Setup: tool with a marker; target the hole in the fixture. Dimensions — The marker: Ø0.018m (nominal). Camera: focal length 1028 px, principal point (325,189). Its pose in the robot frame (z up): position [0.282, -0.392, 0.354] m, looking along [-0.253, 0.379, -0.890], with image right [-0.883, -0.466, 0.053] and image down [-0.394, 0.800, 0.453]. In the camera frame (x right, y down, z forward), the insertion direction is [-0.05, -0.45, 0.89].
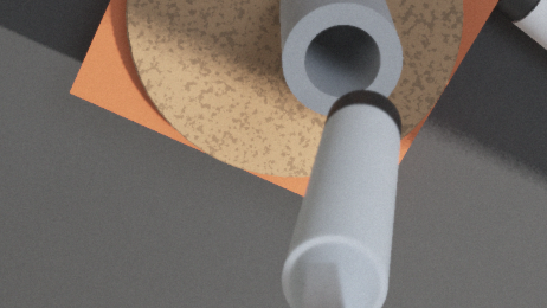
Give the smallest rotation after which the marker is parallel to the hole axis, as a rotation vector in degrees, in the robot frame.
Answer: [1, -9, 0]
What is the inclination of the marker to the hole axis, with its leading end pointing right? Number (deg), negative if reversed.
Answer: 8
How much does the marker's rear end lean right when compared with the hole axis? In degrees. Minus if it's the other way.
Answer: -8
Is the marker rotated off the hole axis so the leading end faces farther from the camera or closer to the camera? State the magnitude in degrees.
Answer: farther, 5°
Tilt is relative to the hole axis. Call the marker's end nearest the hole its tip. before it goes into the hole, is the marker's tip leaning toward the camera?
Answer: no
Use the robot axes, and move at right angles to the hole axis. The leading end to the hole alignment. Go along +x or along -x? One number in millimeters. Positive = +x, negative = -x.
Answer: 1.9
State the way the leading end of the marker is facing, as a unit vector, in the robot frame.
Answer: [-0.16, -0.02, -0.99]
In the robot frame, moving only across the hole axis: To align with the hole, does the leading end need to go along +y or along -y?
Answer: +y
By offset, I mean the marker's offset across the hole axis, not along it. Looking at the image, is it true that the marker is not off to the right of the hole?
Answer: No
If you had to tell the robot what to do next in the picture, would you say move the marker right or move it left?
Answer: I'd say move it left.
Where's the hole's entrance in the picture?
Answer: (342,61)
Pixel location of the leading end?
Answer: (364,124)
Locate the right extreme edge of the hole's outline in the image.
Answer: (380,53)
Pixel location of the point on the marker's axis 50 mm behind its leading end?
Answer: (347,213)
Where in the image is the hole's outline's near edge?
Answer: (335,25)
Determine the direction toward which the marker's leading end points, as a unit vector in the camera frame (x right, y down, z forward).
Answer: [0.10, -0.40, 0.91]
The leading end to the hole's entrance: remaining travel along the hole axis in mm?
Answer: 43.8 mm
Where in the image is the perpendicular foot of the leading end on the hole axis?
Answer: (355,124)
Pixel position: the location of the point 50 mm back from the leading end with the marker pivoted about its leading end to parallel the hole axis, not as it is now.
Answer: (386,226)
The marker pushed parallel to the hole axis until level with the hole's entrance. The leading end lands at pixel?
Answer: (350,61)
